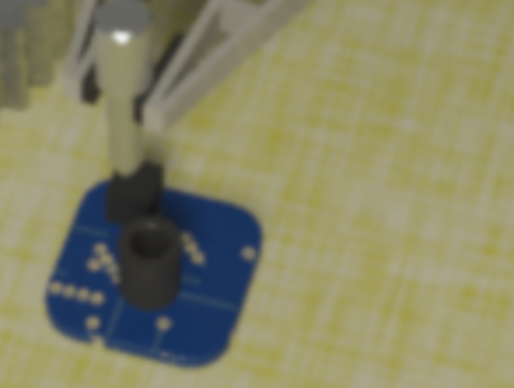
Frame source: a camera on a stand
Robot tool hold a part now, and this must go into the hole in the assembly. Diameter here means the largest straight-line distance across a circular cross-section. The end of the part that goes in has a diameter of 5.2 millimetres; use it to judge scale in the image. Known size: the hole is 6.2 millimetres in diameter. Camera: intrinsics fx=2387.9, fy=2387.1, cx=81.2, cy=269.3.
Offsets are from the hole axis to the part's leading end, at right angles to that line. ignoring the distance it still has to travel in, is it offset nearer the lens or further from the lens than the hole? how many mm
nearer the lens, 4.3 mm
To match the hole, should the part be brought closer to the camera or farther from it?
Farther
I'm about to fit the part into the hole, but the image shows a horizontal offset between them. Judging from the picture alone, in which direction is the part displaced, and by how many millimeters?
Left, 3.6 mm.
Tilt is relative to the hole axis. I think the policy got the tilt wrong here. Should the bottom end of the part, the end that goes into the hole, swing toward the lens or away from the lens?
away
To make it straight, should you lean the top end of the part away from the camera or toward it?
toward
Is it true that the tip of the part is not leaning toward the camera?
No
